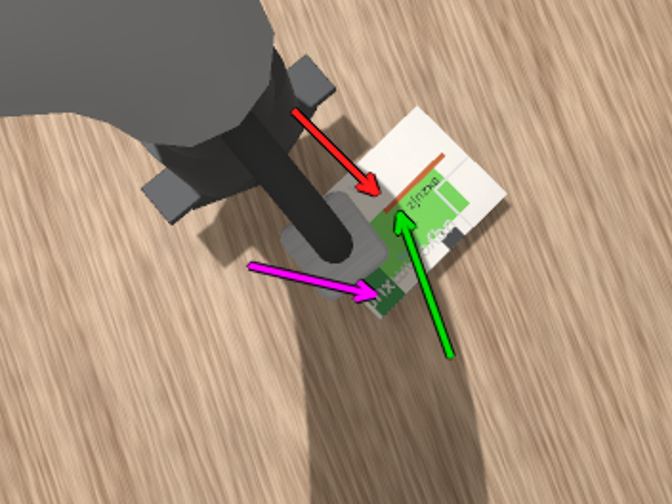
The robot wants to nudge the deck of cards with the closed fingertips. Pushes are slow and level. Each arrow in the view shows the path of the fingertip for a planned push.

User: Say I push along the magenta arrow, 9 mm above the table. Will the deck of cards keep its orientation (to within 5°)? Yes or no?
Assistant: No
